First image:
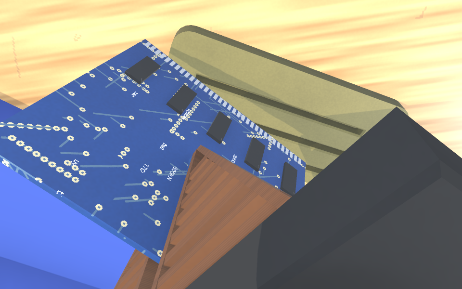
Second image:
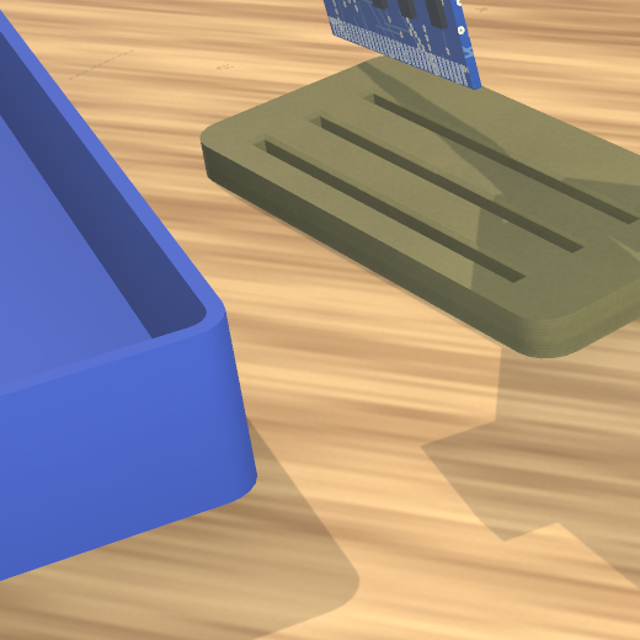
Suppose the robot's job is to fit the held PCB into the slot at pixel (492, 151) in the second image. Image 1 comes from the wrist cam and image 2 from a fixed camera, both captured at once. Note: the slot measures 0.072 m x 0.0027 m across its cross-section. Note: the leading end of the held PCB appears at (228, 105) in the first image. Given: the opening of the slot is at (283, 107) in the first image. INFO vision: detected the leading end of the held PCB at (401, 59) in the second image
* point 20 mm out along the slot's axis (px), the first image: (291, 136)
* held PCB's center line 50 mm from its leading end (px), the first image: (177, 199)
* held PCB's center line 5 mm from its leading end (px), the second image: (394, 32)
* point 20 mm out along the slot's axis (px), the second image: (482, 44)
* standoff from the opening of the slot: 11 mm
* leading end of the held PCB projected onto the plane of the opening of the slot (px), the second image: (408, 115)
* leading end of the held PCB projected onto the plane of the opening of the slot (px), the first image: (228, 91)
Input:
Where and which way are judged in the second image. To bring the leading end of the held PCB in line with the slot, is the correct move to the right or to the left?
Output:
right
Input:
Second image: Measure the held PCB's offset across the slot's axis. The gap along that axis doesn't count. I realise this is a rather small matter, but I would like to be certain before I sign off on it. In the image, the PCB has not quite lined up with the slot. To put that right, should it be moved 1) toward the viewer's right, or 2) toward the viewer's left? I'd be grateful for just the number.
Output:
1
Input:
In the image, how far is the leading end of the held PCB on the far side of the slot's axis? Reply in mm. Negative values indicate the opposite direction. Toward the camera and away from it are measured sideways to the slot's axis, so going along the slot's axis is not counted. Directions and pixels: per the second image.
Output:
+18
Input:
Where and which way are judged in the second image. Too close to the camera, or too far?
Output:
Too far.
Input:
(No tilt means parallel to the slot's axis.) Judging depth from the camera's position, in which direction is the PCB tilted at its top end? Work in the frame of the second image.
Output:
Away from the camera's position
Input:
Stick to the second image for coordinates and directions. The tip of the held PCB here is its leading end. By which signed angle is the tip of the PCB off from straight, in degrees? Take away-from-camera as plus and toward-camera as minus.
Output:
-11°
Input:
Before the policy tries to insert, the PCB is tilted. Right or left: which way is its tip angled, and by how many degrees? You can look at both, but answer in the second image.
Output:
Right, 8 degrees
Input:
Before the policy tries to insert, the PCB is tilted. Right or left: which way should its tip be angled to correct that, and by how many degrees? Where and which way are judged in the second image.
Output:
Left, 8 degrees
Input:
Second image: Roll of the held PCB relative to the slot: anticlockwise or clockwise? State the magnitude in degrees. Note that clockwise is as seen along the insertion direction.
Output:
clockwise, 15 deg
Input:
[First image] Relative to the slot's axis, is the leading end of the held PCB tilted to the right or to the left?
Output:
right
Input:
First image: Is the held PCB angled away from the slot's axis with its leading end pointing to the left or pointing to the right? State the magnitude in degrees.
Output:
right, 12 deg
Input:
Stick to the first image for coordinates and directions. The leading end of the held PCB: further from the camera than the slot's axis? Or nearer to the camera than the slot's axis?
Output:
nearer
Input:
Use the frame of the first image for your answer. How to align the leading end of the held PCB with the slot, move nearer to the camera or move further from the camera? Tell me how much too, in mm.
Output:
further, 10 mm
